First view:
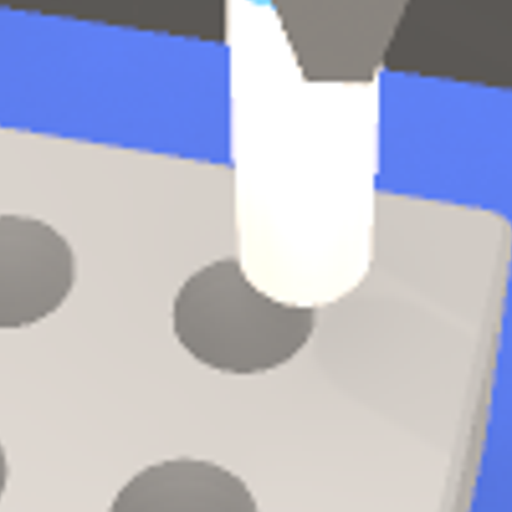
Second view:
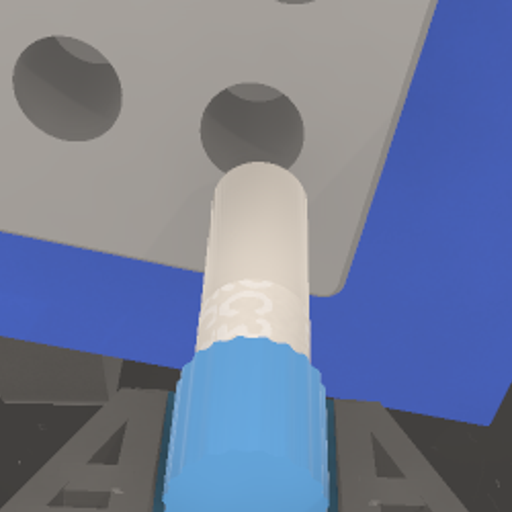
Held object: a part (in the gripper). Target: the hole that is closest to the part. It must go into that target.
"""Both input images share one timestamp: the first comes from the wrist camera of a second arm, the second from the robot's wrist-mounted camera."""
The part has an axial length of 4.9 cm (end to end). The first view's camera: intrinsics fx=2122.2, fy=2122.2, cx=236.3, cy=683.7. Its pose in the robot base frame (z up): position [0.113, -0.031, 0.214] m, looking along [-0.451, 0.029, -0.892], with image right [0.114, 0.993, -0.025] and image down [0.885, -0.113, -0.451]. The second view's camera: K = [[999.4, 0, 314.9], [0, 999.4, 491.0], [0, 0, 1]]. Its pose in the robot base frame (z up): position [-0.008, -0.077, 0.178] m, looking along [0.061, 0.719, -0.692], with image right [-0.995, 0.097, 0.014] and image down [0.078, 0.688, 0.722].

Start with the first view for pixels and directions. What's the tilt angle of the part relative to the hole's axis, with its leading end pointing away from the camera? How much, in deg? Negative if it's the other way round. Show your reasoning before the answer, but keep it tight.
If it were straight, the part would be seen about 38° from end-on
It's seen about 38° from end-on
Its back end leans 38 - 38 = 0°
Final answer: 0
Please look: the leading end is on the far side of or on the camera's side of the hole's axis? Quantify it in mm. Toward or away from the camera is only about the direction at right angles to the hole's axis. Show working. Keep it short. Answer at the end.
The first view: leading end at (304, 257), hole at (243, 314)
The second view: leading end at (260, 201), hole at (252, 133)
Let g be the gap along the axis, d the offset away from the first view's camera, and s the offset to the right in the first view
s ≈ 5.2 mm
In the first view it looks 4.4 mm out along the axis: 0.6 g + 0.8 d - 0.02 s = 4.4
In the second view it looks 1.4 mm across the axis (right is positive): 1.0 d + 0.09 s = 1.4
Solving: g = 6.3 mm, d = 0.9 mm
Final answer: Far side, 0.9 mm
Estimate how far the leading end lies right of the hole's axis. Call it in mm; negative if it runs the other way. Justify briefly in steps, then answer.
Leading end at (304, 257), hole at (243, 314)
Gap along the axis ≈ 6.3 mm
Pushed straight in, it lands at (304, 304)
Its miss has a component of 60.3 px right
Scale that way ≈ 11.67 px/mm
Offset = 60.3 / 11.67 = 5.2 mm
Final answer: +5.2
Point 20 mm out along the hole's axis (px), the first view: (238, 157)
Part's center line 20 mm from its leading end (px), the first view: (305, 89)
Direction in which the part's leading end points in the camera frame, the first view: [0.03, 0.45, 0.89]
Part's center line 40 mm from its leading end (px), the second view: (249, 435)
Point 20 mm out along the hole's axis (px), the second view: (246, 225)
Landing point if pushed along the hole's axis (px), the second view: (261, 174)
